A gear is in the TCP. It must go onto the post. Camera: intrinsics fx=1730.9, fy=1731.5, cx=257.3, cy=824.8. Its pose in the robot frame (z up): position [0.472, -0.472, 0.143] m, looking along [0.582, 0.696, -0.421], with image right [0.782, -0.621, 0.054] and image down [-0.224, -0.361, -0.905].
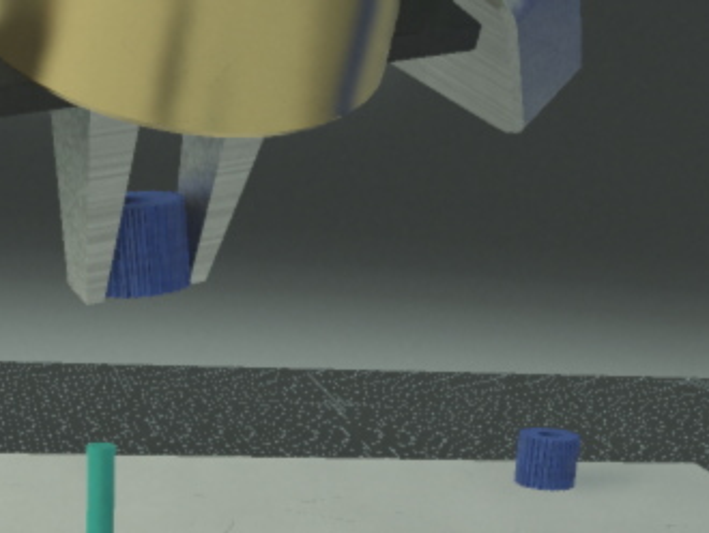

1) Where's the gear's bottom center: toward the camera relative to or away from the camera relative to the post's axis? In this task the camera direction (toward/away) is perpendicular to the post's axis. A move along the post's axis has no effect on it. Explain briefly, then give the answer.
Bottom at (140, 287), post at (101, 445)
Gap along the axis ≈ 36.2 mm
Pushed straight on, it lands at (136, 458)
Its miss has a component of 12.0 px toward the camera
Scale that way ≈ 1.04 px/mm
Offset = 12.0 / 1.04 = 11.5 mm
So: toward
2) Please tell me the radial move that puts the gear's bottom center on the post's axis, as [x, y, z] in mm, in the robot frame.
[0.2, 13.9, 0.0]
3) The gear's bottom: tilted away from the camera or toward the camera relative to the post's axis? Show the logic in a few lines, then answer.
If it were straight, the gear would be seen about 82° from end-on
It's seen about 78° from end-on
Its top leans 82 - 78 = 4° toward the camera, so its bottom points away from the camera
So: away
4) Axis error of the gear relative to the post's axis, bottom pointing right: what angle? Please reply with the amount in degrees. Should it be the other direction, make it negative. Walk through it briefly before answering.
Bottom at (140, 287)
10 mm back along its center line: (136, 237)
If it were straight, that would be at (141, 237)
The difference has a component of 5.7 px left
At about 4.85 px/mm, that's 5.7 / 4.85 = 1.2 mm
Its top leans asin(1.2 / 10) = 7° that way, so its bottom points right
So: 7
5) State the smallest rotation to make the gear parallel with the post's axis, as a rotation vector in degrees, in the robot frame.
[1, 8, 0]
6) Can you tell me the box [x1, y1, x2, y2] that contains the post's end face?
[87, 442, 115, 448]
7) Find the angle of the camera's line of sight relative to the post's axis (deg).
77
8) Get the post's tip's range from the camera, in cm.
39.9 cm
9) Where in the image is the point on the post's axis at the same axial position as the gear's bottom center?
(104, 277)
